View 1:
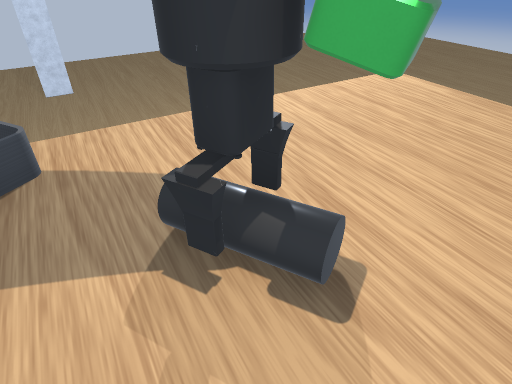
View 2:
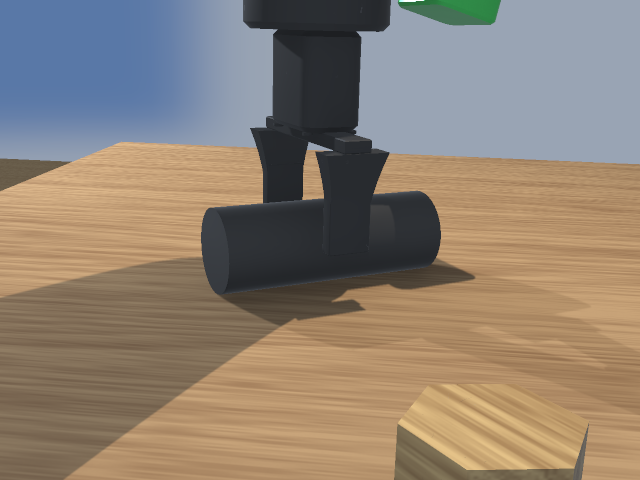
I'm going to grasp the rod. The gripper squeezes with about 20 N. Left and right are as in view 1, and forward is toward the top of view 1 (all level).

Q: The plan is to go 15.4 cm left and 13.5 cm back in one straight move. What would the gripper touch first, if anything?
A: The rod
